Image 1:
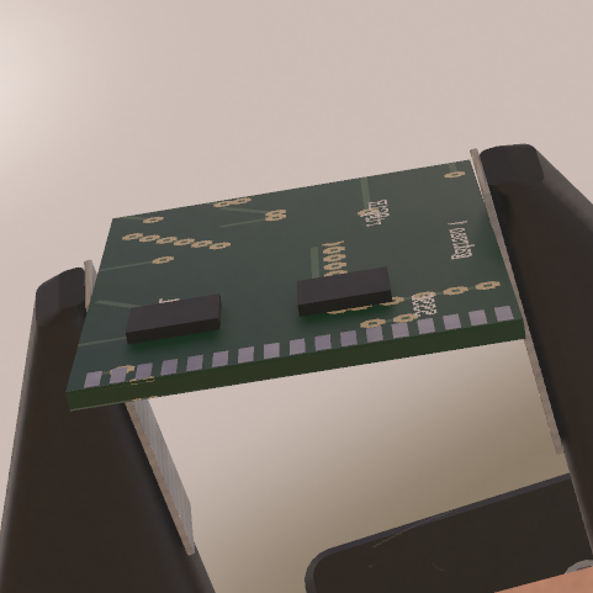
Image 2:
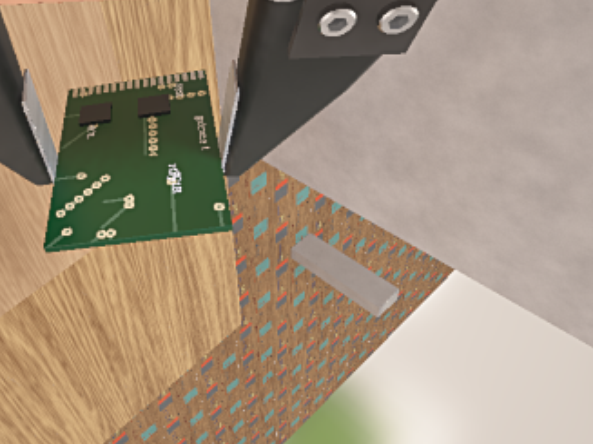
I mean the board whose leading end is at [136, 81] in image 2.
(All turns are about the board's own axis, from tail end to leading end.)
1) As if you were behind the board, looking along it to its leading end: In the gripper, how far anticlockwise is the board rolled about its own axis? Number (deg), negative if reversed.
7
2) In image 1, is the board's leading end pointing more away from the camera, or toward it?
Toward
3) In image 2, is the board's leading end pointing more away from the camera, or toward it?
Away
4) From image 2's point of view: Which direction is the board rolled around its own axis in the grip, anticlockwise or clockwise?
Anticlockwise
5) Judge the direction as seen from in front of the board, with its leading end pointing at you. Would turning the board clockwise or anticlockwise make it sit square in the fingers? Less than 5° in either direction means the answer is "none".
Anticlockwise
